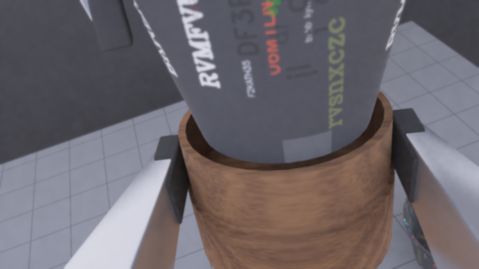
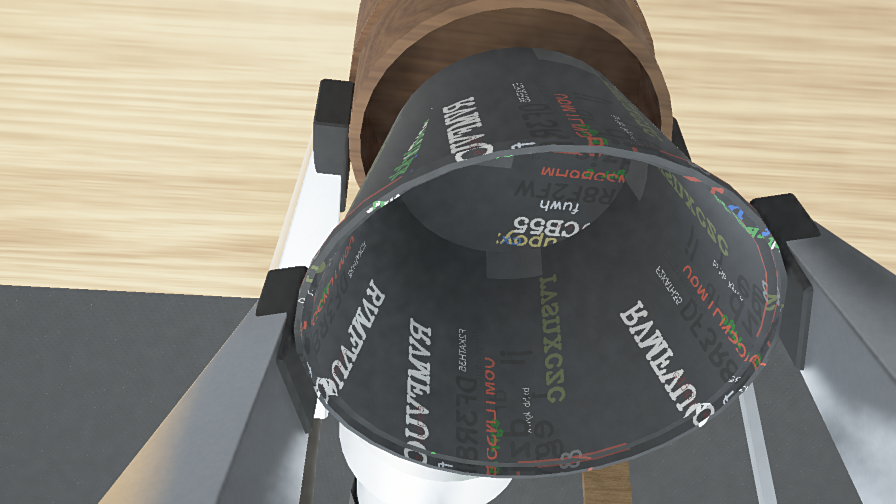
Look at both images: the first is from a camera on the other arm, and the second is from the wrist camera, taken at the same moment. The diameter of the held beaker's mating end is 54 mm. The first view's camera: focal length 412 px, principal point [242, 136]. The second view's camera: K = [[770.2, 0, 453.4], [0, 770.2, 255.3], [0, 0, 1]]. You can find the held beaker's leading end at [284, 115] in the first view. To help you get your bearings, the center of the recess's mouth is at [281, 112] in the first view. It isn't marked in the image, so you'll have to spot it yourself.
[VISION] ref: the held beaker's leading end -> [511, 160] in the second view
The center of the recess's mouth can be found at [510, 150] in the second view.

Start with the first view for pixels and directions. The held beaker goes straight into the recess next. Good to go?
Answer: Yes. It's lined up and straight, so guide it straight in.
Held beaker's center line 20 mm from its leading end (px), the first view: [277, 57]
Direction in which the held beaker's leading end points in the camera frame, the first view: [0.15, 0.85, 0.51]
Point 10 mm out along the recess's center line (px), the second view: [514, 178]
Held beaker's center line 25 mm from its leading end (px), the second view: [522, 235]
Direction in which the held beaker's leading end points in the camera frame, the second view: [-0.03, -0.67, 0.74]
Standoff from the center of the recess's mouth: 0.2 mm
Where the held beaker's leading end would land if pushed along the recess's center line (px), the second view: [511, 160]
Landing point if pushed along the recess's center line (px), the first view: [284, 116]
